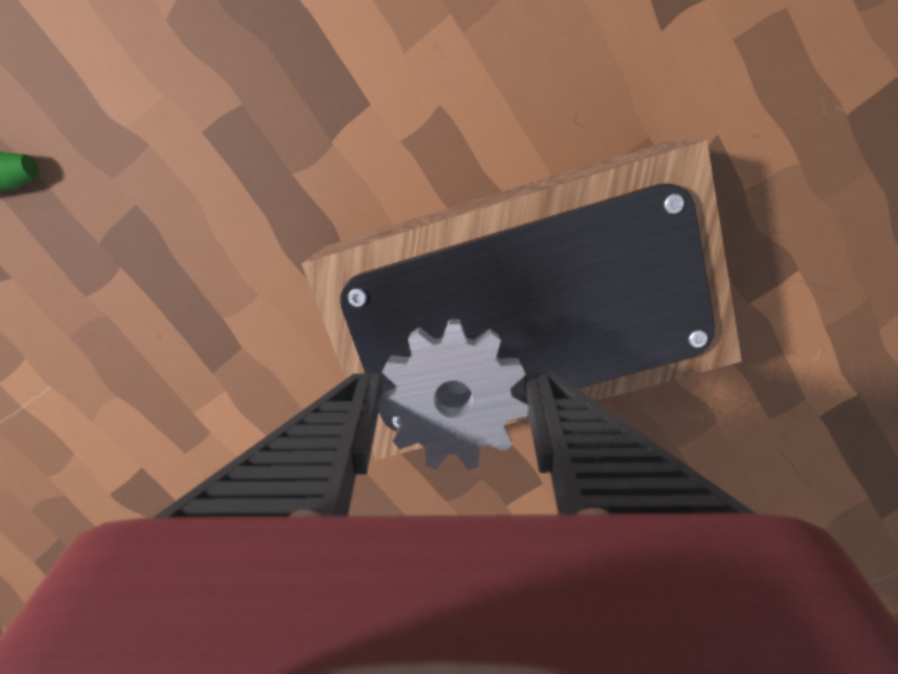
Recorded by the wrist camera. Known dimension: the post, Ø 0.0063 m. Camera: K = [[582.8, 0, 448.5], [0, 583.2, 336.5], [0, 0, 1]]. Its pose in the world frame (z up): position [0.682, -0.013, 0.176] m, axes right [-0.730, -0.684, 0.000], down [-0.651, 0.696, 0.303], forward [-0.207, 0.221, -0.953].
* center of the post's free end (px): (458, 381)
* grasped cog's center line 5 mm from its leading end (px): (453, 395)
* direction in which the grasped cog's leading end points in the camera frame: [0.02, -0.16, 0.99]
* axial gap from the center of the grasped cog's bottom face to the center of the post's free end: 4.3 mm
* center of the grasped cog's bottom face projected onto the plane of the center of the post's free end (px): (453, 382)

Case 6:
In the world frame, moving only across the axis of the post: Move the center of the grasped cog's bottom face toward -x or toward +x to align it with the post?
-x

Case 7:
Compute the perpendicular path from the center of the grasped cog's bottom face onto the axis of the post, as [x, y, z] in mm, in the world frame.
[-0.6, -1.2, 0.0]

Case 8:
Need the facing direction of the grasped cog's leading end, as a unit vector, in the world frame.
[-0.11, 0.09, -0.99]

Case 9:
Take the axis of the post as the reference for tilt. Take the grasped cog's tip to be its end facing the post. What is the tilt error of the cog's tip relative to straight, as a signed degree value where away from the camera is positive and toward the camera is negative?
+8°

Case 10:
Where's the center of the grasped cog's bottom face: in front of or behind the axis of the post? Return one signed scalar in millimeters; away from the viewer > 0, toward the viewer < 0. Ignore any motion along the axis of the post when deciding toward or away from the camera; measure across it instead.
0.4

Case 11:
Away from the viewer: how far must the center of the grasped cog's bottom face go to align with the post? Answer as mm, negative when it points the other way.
-0.4

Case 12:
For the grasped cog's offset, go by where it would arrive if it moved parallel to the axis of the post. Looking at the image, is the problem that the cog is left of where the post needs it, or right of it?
It's left of it.

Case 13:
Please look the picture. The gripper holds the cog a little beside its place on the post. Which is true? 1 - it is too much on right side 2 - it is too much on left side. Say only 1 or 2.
2
